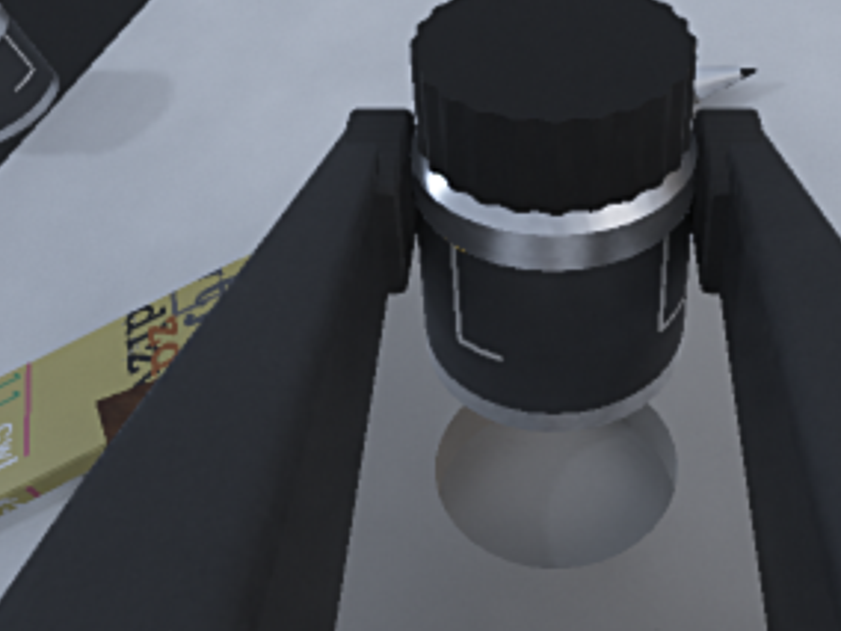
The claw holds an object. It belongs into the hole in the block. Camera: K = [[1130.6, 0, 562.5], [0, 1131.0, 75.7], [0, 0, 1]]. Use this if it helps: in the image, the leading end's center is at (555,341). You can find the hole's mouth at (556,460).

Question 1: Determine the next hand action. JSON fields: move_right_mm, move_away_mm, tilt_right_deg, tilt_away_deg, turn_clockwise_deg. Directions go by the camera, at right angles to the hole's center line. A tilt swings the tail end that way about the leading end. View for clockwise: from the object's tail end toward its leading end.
{"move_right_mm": 0.0, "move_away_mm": 0.2, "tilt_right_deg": 0, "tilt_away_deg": 0, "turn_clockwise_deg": 0}

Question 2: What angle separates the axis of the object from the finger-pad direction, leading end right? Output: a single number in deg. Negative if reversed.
0
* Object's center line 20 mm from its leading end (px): (554,226)
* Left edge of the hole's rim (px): (435,461)
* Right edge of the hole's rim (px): (677,458)
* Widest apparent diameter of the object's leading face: 222 px
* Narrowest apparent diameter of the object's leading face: 163 px
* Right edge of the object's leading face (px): (665,340)
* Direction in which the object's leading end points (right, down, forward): [0.00, 0.85, 0.53]
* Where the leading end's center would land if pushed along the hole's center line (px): (556,461)
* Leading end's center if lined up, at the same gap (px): (555,340)
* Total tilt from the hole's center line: 0°
